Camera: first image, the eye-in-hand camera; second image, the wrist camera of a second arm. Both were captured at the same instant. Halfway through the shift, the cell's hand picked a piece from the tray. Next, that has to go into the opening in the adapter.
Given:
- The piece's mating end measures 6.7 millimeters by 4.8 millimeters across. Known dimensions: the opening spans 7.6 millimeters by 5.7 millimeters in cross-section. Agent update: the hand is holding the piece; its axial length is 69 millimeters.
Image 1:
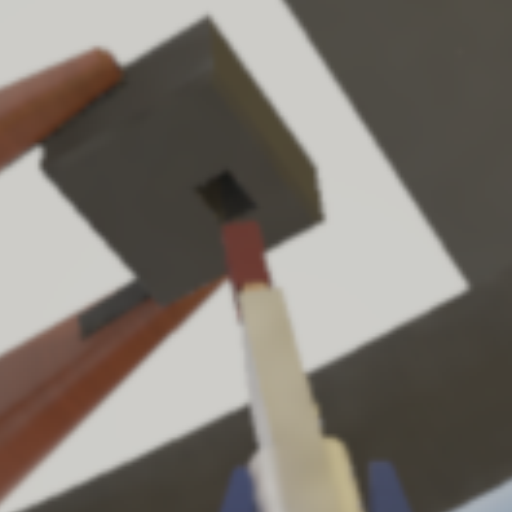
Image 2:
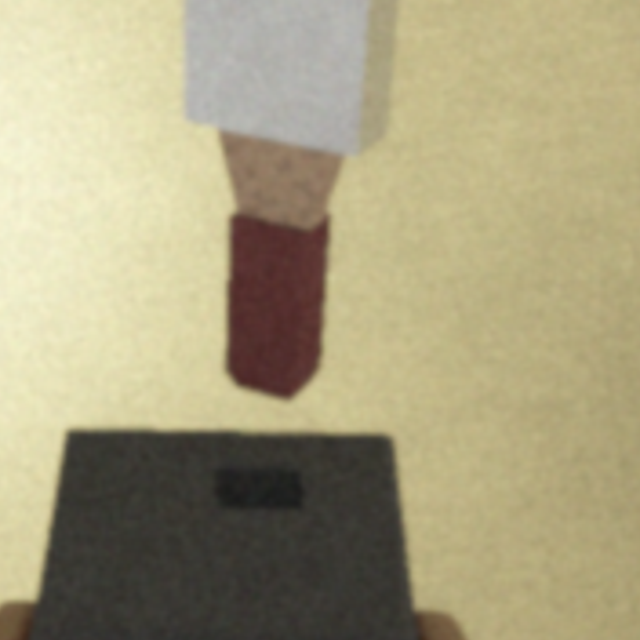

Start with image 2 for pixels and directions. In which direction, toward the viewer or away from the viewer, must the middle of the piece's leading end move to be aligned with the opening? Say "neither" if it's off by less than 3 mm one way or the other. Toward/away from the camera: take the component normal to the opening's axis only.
neither

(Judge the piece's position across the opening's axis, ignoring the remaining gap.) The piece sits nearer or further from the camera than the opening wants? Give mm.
Further, 1 mm.

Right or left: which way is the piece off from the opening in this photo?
It's off to the right.

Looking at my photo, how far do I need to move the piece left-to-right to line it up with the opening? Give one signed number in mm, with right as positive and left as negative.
-1 mm

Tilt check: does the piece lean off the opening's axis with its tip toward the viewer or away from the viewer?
Toward

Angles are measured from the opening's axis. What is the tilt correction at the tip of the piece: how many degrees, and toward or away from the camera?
5.3° away from the camera

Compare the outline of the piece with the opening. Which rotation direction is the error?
Clockwise

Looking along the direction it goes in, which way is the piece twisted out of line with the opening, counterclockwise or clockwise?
It's twisted 28.6° clockwise out of line.
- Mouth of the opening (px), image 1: [225, 198]
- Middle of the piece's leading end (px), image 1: [240, 238]
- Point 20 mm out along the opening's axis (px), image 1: [232, 285]
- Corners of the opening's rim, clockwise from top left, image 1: [194, 189], [228, 170], [256, 207], [223, 225]
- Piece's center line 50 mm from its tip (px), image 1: [300, 490]
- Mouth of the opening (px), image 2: [259, 486]
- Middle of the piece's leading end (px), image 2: [272, 386]
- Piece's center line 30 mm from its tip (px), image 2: [289, 24]
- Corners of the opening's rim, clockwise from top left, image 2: [216, 466], [302, 467], [303, 508], [215, 506]
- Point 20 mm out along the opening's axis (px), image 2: [267, 285]
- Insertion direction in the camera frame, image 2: [0.00, 0.78, 0.63]
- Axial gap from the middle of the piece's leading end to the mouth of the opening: 10 mm
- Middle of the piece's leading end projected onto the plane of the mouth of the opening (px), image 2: [268, 477]
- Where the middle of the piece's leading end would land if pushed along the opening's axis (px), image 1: [236, 197]

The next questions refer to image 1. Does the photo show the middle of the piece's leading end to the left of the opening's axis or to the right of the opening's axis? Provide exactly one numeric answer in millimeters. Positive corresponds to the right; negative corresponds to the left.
2

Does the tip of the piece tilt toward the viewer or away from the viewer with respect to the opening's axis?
Away
